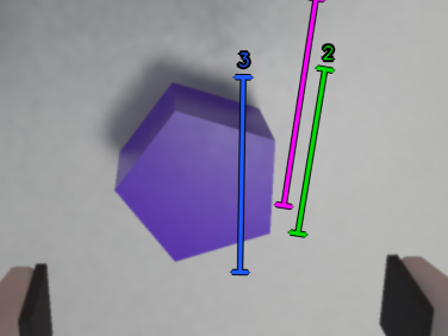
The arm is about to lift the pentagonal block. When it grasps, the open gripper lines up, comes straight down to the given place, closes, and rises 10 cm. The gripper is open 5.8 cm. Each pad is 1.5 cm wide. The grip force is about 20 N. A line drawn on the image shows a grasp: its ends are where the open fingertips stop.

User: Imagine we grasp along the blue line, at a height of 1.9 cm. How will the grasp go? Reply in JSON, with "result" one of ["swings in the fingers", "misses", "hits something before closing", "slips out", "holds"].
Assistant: {"result": "holds"}
